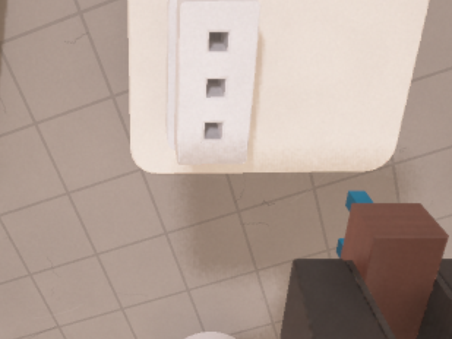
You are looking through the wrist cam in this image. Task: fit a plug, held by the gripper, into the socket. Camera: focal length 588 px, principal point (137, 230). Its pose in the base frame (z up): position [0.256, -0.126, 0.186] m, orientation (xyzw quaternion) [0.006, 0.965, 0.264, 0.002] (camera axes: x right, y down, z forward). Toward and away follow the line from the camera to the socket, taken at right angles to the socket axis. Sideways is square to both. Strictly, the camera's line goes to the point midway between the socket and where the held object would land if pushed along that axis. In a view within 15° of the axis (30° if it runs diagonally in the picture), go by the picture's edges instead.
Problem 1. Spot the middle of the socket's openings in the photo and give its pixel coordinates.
(216, 89)
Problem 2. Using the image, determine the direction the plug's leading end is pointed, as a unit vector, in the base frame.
[0.00, 0.00, -1.00]
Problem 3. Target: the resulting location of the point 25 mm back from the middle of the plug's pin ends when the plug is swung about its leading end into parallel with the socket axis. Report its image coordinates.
(384, 314)
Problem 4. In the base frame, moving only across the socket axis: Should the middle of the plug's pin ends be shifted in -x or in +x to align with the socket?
+x
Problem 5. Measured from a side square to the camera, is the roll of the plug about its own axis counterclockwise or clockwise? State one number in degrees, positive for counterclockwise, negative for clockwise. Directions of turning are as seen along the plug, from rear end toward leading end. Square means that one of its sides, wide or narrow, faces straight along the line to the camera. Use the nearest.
-34
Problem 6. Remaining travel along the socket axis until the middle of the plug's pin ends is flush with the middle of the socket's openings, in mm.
39.9 mm
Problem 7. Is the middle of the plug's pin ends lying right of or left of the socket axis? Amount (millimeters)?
Right, 10.9 mm
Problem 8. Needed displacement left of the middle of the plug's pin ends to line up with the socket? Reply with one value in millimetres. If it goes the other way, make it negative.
10.9
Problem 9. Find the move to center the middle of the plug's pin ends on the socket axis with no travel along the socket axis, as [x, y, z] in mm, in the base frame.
[26.0, -24.1, 0.0]
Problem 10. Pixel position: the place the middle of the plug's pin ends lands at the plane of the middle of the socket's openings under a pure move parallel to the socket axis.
(302, 171)
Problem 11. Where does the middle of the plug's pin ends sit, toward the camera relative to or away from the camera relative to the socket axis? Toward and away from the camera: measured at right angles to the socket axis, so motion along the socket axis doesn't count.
Away
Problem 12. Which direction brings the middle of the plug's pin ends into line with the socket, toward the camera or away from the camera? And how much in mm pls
Toward, 33.7 mm
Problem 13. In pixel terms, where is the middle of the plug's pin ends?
(345, 245)
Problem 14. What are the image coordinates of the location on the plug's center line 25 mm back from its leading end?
(385, 314)
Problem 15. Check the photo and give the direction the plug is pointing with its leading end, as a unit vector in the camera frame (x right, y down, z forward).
[0.00, -0.51, 0.86]
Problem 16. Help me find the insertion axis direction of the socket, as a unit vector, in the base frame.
[0.00, 0.00, -1.00]
